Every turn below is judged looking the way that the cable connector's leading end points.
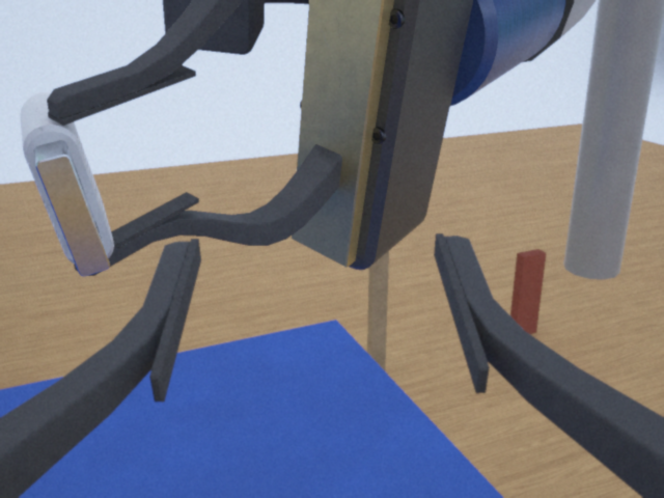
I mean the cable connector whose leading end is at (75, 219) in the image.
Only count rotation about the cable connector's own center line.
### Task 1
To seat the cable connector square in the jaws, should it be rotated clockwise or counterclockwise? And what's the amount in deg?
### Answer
10° counterclockwise

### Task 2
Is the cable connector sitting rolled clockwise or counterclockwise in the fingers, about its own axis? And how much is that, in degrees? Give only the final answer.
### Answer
10° clockwise

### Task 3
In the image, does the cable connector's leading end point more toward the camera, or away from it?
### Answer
toward
